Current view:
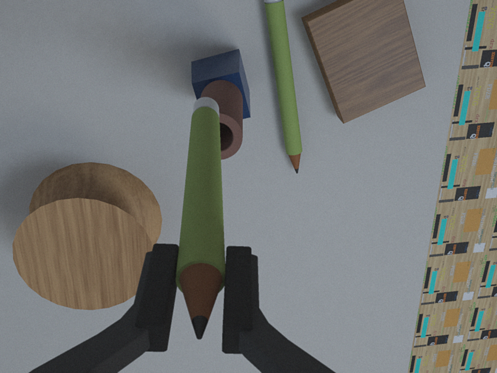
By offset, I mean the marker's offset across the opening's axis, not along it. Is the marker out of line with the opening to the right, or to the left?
left
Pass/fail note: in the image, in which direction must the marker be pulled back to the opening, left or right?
Right
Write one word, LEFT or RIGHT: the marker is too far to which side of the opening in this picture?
LEFT
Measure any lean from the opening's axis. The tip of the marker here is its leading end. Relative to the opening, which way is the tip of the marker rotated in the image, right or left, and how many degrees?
Left, 3 degrees
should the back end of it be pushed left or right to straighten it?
left
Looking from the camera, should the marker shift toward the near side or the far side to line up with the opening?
Far side
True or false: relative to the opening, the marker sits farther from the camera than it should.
False
